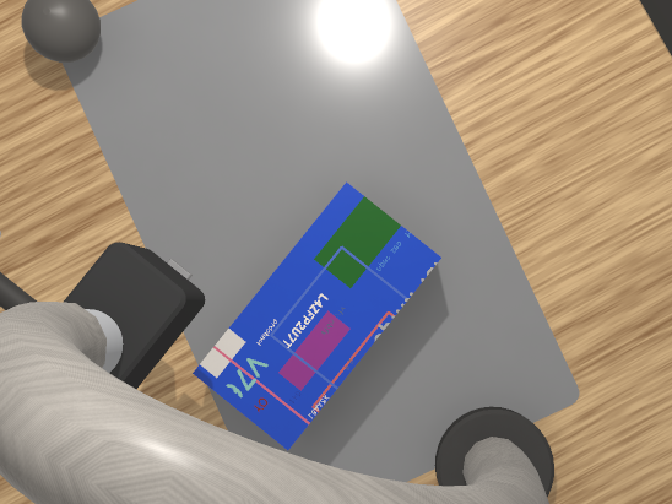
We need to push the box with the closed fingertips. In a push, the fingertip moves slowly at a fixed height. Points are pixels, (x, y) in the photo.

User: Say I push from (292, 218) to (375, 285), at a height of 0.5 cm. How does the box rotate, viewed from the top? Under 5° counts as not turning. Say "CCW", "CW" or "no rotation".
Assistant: CW

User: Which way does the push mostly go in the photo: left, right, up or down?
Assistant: right
